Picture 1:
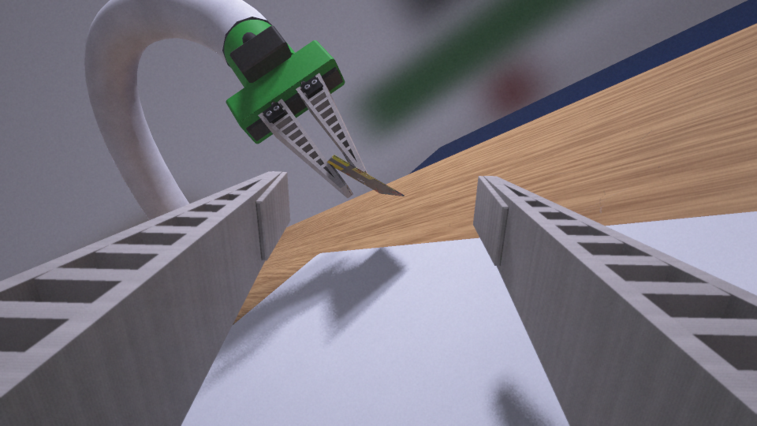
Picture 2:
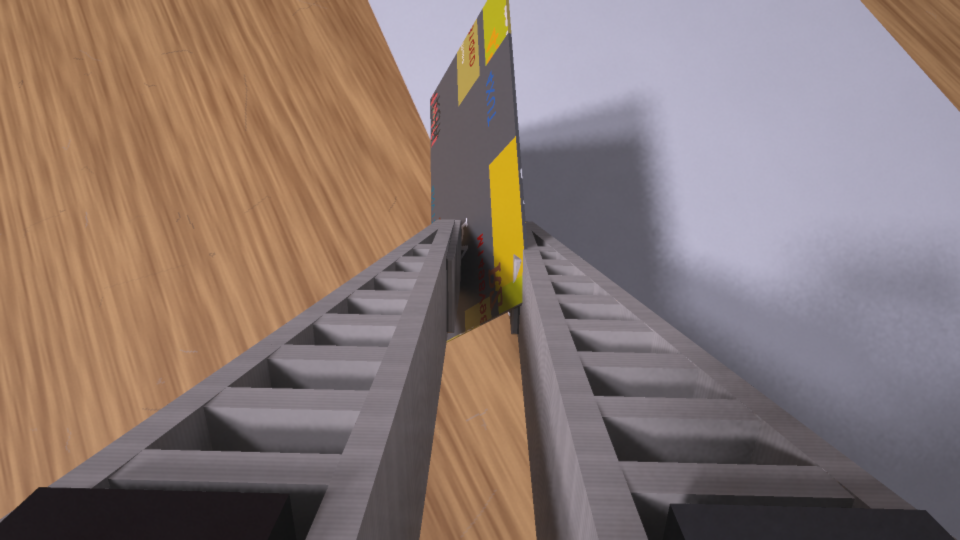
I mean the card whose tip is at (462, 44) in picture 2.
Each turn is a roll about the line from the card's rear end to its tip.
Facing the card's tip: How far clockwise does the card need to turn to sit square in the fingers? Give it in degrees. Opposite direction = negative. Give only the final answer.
25

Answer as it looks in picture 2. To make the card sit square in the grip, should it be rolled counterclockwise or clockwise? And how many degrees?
25° counterclockwise

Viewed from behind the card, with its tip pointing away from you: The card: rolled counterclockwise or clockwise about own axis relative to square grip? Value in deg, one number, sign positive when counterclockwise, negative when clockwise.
-25
